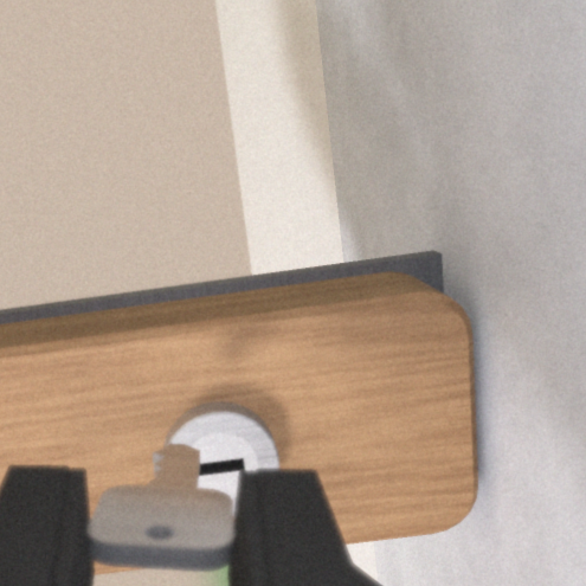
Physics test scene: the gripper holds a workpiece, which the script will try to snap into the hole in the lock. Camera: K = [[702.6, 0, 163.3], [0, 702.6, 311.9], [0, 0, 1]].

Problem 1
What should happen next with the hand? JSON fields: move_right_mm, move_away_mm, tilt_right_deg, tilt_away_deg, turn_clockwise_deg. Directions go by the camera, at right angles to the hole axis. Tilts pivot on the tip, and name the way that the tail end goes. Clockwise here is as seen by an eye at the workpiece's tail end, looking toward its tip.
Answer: {"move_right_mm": 7.9, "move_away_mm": 9.5, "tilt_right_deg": 4, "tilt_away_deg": 6, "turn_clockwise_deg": -9}
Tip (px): (177,449)
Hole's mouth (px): (221,467)
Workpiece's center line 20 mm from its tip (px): (168,493)
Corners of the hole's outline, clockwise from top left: (197,463), (243,457), (245,470), (198,476)
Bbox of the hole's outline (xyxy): [197, 457, 245, 476]
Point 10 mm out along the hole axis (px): (225,491)
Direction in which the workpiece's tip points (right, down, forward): [0.08, -0.15, 0.99]
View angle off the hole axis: 27°
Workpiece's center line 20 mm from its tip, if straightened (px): (178,505)
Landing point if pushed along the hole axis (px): (176,426)
